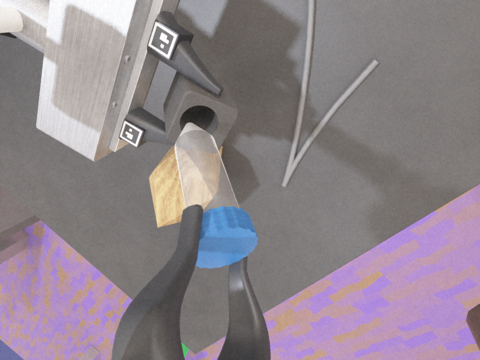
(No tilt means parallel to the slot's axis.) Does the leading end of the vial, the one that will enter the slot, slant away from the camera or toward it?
toward

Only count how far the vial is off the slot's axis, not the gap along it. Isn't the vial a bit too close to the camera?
Yes

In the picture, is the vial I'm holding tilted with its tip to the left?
Yes

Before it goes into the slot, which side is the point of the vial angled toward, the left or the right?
It's angled toward the left.

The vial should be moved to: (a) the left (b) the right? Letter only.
b
